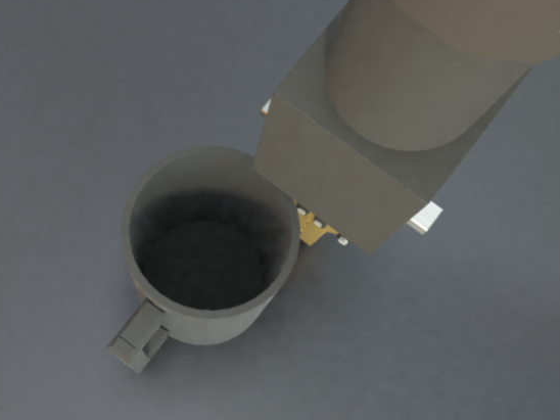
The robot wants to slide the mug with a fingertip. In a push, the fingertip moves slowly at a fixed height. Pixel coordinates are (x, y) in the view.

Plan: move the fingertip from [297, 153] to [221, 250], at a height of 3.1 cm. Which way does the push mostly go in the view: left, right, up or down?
down

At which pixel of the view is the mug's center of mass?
[198, 271]

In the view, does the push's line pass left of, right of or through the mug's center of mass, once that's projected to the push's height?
Through it

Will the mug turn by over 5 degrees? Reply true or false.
false
